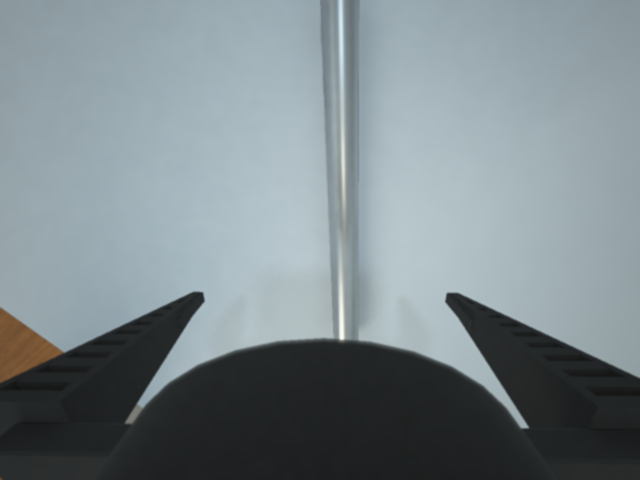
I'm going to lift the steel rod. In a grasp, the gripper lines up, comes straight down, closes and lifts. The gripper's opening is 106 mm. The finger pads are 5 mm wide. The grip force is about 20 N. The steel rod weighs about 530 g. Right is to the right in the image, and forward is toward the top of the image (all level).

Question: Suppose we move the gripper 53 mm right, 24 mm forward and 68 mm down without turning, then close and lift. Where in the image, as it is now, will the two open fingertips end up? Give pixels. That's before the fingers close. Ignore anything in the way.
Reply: (323, 210) and (483, 209)

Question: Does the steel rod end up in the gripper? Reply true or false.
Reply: true

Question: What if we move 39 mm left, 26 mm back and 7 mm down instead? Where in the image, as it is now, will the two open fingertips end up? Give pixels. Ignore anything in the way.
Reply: (143, 332) and (351, 333)

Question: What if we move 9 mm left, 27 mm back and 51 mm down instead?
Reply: (233, 288) and (388, 289)
